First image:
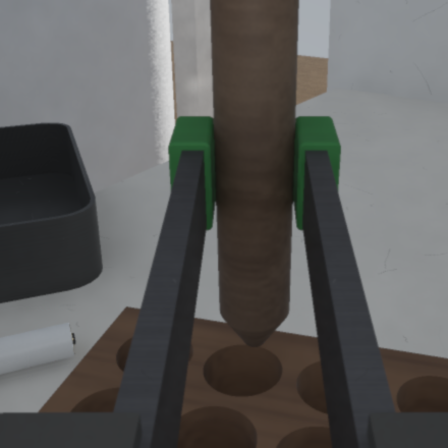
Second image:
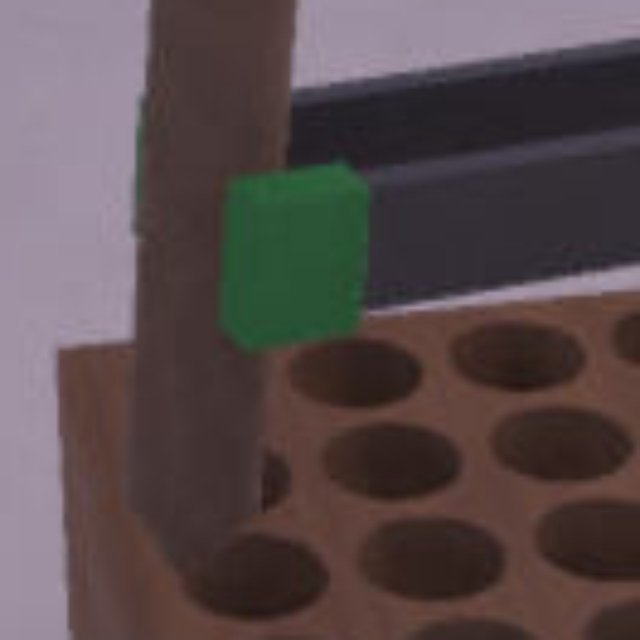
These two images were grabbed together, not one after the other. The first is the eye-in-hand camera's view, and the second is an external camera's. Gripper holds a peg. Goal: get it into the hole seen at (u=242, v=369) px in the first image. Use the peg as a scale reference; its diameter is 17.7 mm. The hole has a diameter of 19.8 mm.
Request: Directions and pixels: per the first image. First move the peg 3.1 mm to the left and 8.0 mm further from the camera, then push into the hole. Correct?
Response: Not yet. That move goes the wrong way. Swing the peg's tail end 5° further from the camera, pivoting on its tip. Move the peg 3.1 mm to the left and 8.0 mm nearer to the camera. Then push it straight in.
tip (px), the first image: [254, 340]
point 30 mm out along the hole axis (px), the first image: [241, 263]
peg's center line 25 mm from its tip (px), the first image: [254, 260]
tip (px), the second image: [187, 563]
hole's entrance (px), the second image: [253, 576]
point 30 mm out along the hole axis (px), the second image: [250, 383]
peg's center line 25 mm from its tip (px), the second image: [198, 399]
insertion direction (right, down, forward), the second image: [0.08, 0.88, 0.48]
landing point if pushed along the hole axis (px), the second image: [188, 580]
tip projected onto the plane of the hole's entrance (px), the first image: [254, 348]
